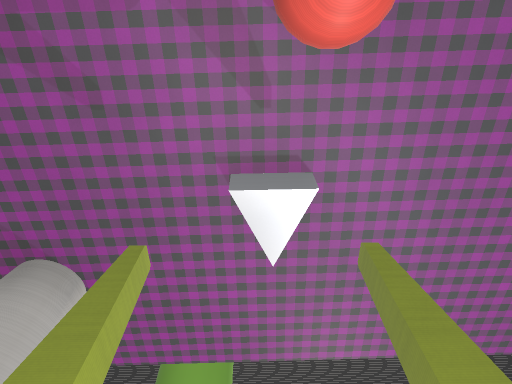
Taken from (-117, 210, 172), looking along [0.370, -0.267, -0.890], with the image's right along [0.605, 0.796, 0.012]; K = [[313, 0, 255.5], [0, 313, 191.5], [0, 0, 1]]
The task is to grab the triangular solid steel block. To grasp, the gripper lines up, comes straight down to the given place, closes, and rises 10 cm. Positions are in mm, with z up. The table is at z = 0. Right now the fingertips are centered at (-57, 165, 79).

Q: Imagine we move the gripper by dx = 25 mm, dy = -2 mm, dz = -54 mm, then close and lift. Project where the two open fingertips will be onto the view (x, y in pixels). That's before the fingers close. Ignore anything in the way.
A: (206, 223) and (348, 221)

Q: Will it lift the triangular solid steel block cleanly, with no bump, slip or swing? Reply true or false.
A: false

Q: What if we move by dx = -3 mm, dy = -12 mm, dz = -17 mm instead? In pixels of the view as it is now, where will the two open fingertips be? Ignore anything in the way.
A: (135, 237) and (319, 235)

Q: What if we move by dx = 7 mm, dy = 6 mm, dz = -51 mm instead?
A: (194, 196) and (345, 194)

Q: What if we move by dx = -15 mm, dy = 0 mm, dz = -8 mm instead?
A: (126, 217) and (333, 214)

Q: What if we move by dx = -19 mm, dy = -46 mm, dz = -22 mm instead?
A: (59, 247) and (233, 244)
